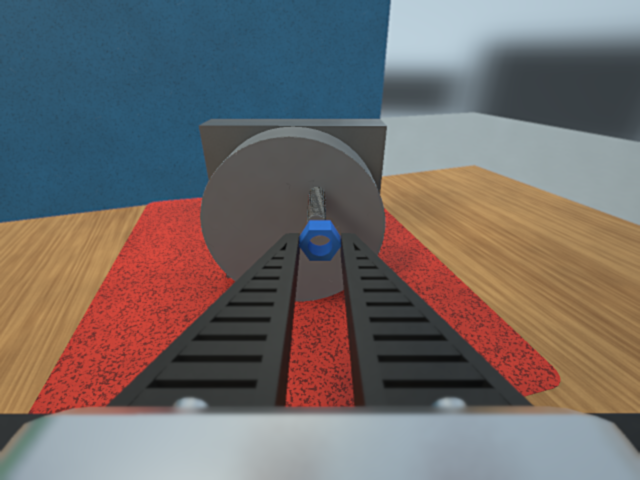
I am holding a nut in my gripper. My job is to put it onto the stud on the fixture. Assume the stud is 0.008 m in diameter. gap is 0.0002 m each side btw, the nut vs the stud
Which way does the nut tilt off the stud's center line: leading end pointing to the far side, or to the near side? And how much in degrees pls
2.1° to the near side
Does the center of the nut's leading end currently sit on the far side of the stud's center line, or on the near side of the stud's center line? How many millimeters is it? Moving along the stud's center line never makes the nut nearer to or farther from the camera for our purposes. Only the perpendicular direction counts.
0 mm
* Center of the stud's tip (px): x=316, y=223
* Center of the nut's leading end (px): x=319, y=235
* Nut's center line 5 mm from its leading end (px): x=320, y=243
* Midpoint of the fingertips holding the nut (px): x=320, y=242
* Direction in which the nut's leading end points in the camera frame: [-0.01, -0.53, 0.85]
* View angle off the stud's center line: 26.7°
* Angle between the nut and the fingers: 2.2°
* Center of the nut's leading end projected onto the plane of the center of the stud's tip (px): x=319, y=222
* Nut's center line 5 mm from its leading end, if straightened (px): x=319, y=242
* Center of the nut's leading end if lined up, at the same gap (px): x=315, y=236
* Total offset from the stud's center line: 2 mm
